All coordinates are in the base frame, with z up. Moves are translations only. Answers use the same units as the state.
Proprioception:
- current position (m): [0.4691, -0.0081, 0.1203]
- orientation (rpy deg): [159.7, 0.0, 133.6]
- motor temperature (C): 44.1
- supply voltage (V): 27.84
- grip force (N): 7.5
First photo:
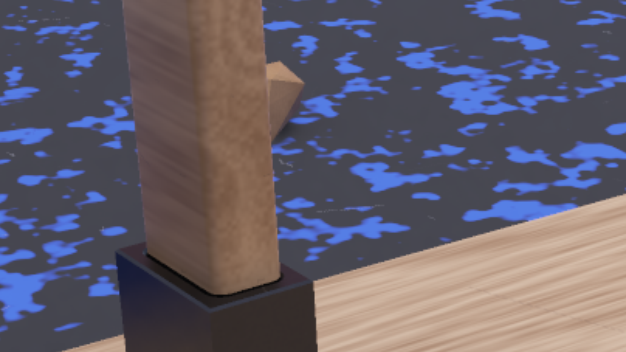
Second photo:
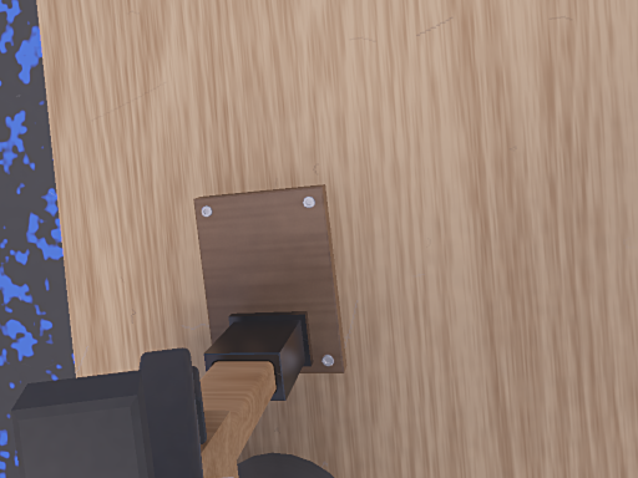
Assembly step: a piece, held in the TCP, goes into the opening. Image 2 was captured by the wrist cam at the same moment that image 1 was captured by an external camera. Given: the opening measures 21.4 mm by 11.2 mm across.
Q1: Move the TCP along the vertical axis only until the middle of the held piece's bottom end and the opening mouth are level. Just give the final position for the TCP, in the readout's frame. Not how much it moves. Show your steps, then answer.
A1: Now at [0.4691, -0.0081, 0.1203]
Move by [0.0000, 0.0000, -0.0002]
x: 0.4691 + 0.0000 = 0.4691
y: -0.0081 + 0.0000 = -0.0081
z: 0.1203 - 0.0002 = 0.1201
Answer: [0.4691, -0.0081, 0.1201]
